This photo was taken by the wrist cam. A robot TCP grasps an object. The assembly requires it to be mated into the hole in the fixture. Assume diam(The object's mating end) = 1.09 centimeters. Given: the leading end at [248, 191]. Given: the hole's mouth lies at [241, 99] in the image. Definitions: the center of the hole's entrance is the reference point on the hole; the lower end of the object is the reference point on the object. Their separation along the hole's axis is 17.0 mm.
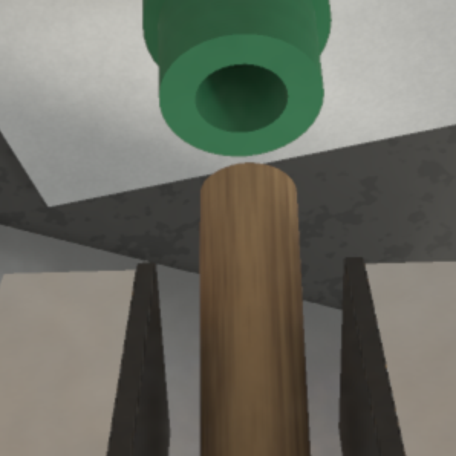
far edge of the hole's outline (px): [243, 132]
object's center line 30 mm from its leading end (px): [254, 427]
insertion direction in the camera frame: [-0.05, -0.86, 0.50]
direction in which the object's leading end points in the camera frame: [-0.02, -0.87, 0.49]
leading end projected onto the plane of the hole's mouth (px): [241, 83]
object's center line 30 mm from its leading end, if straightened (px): [263, 425]
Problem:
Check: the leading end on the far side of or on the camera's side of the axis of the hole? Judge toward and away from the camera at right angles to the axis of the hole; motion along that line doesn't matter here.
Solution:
camera's side
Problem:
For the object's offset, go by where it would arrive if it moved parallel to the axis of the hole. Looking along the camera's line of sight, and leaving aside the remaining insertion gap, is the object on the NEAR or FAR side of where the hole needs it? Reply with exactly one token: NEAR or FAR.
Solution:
NEAR
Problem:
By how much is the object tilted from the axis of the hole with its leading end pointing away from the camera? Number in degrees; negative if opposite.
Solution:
-1
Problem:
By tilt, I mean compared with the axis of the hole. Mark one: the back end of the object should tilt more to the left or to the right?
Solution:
right
